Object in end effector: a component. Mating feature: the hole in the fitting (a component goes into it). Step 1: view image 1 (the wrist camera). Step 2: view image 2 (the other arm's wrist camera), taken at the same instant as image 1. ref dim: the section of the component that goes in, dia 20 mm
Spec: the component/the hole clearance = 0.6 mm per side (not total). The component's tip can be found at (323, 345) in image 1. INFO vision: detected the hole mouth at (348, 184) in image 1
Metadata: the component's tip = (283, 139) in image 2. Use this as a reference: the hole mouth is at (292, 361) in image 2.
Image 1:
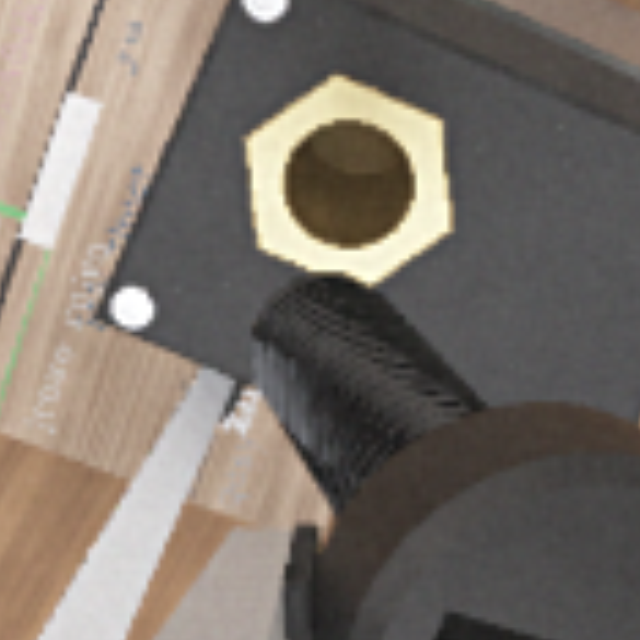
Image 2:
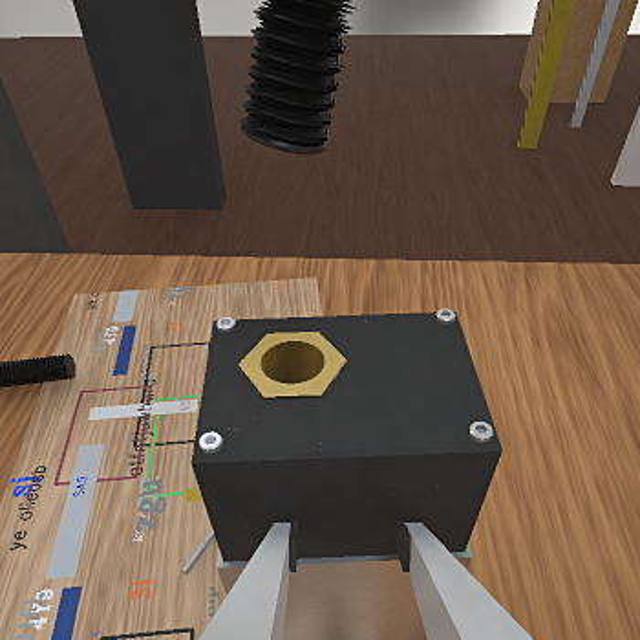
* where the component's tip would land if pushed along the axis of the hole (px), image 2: (299, 371)
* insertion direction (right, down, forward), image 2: [0.02, 0.65, 0.76]
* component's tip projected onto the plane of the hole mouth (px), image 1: (349, 216)
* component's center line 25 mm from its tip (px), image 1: (371, 408)
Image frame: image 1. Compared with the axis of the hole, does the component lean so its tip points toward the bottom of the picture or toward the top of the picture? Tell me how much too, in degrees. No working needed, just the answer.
0°
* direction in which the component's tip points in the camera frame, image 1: [-0.27, -0.23, 0.93]
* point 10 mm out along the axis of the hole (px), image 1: (345, 199)
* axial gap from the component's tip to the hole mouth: 68.8 mm
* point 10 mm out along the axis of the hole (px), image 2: (290, 337)
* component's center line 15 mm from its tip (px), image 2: (296, 60)
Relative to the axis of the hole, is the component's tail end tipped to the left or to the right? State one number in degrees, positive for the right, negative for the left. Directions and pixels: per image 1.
+16
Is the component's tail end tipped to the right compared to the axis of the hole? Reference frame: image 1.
yes
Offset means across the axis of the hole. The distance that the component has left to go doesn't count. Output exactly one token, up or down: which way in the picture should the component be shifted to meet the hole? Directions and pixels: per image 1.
up
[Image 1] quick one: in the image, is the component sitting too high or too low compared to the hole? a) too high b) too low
b
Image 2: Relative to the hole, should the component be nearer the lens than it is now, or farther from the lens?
Farther
